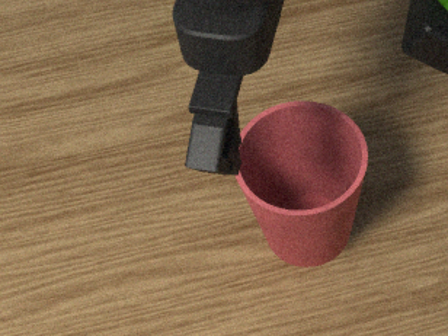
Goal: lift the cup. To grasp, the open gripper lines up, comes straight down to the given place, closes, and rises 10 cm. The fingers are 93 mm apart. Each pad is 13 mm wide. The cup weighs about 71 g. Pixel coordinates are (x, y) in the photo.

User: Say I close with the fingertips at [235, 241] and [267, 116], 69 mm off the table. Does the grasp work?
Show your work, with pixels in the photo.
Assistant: Way in: clear.
The fingers overlap it by 24 mm from their tips.
They meet a corner or a slope.
That's too steep for friction to hold.
Answer: No.
